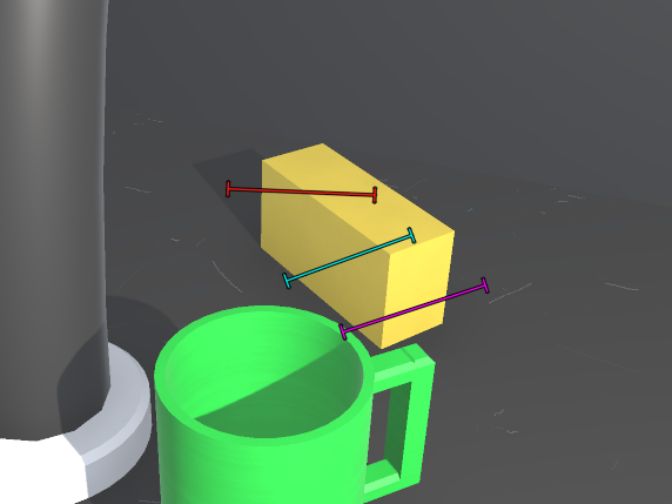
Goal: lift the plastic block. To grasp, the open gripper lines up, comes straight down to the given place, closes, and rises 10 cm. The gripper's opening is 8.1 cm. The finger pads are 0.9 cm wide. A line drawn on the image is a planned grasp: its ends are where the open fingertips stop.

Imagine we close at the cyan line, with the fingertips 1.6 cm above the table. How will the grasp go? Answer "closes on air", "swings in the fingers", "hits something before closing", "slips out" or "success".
success
